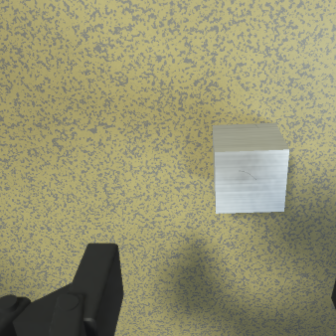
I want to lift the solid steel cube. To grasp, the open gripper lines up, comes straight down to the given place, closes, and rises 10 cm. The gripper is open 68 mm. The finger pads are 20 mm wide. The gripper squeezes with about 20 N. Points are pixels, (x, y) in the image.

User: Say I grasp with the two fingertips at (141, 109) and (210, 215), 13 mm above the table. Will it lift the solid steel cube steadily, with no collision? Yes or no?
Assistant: No
